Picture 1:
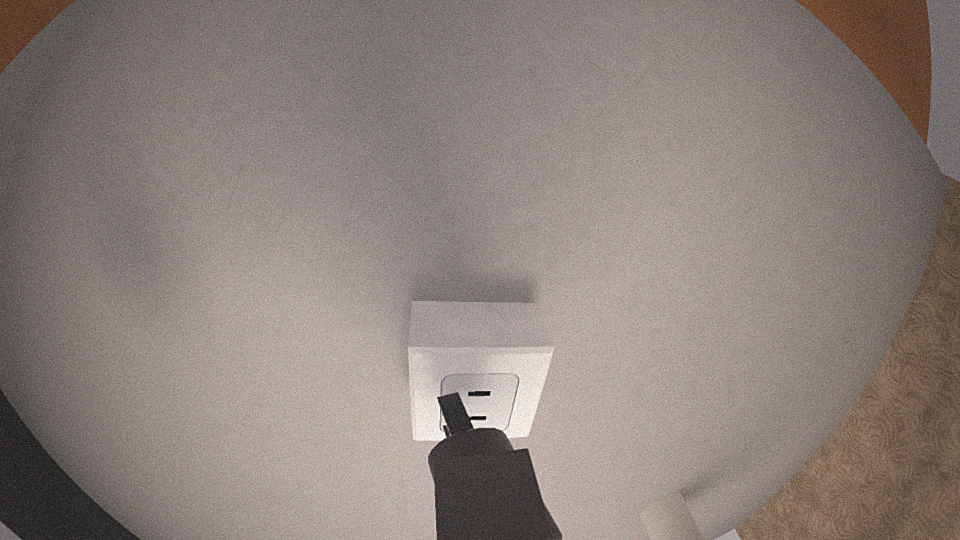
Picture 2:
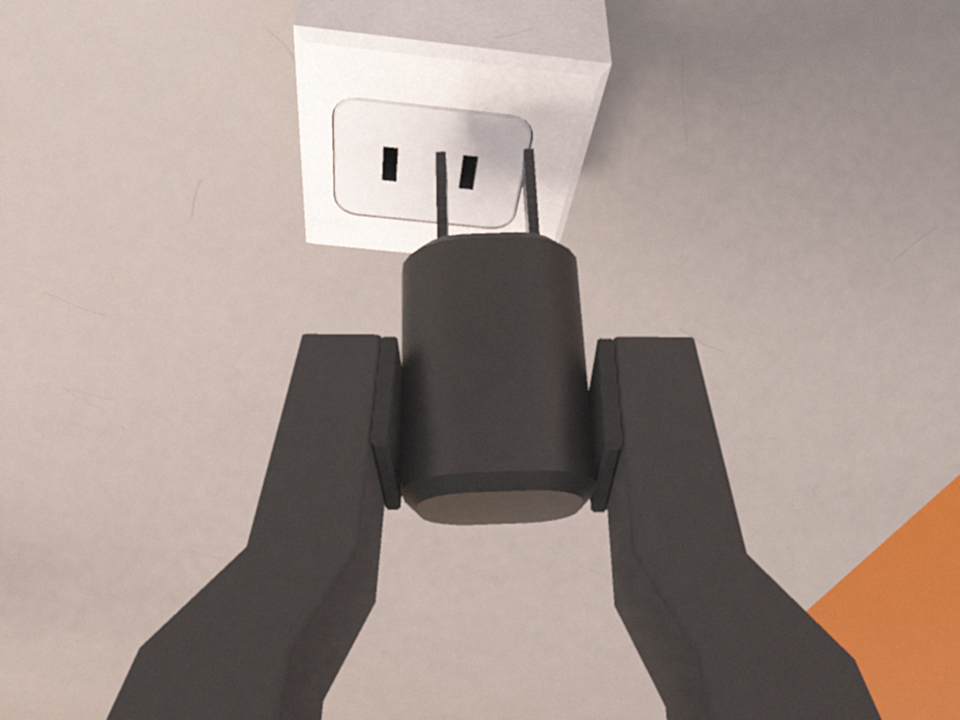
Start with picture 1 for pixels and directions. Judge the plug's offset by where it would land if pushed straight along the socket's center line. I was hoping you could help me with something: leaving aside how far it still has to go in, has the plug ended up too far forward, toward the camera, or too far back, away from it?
forward
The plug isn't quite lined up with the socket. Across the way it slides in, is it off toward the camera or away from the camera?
toward
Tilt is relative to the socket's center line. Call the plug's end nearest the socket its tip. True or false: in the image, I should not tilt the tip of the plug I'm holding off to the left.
True
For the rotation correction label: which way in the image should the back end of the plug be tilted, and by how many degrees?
Left, 12°
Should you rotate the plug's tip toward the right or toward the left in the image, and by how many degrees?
Toward the right, 12°
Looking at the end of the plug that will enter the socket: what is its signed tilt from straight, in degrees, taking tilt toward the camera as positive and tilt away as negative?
-3°
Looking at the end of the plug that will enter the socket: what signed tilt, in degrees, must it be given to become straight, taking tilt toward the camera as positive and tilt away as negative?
3°
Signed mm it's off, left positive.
8.8 mm
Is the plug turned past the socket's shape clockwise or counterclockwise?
counterclockwise
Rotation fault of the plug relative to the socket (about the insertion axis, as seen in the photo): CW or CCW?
CCW
